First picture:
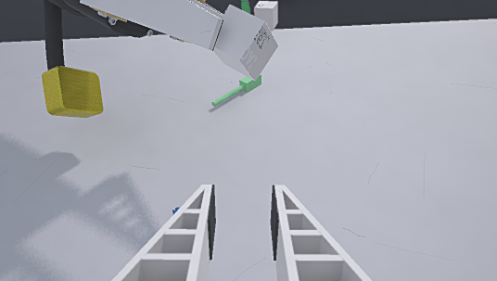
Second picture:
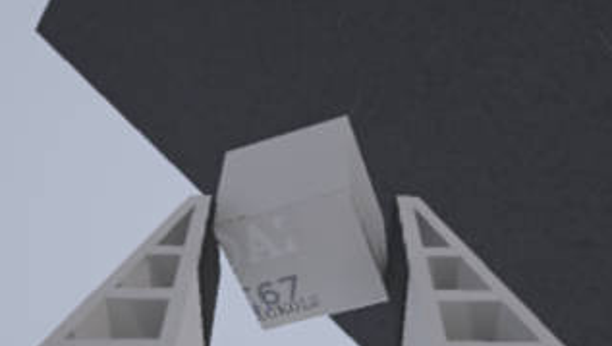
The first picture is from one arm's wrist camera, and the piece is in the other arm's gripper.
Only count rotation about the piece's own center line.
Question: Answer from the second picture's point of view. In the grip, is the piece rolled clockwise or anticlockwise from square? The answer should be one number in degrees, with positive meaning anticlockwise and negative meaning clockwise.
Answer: 20

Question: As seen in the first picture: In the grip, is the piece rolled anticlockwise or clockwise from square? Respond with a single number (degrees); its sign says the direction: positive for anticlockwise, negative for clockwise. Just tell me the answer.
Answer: -20
